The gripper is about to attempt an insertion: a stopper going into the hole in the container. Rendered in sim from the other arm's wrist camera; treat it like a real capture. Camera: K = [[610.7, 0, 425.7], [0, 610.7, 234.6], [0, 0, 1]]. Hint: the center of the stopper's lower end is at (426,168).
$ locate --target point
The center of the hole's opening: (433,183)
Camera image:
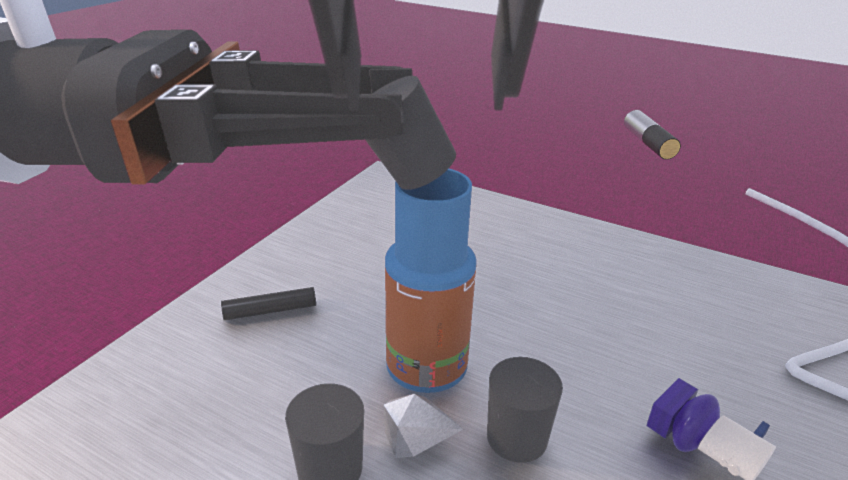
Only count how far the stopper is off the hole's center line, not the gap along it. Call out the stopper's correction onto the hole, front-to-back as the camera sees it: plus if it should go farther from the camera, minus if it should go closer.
+2 mm

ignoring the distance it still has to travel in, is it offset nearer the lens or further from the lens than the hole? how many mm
nearer the lens, 2 mm

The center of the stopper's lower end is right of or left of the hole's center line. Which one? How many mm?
Left, 3 mm

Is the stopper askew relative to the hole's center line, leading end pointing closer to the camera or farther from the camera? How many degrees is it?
Farther, 2.2°

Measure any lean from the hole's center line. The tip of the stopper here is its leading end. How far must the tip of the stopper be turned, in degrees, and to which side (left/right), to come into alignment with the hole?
30.4 degrees, left

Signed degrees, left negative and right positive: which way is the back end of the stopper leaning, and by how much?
-30.4°
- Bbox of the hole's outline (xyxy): [398, 168, 468, 200]
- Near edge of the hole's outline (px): (433,200)
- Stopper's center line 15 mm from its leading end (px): (409,140)
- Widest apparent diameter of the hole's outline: 70 px
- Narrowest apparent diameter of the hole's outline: 32 px
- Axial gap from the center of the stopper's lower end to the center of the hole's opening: 8 mm
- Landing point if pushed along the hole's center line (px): (426,185)
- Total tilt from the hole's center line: 30.5°
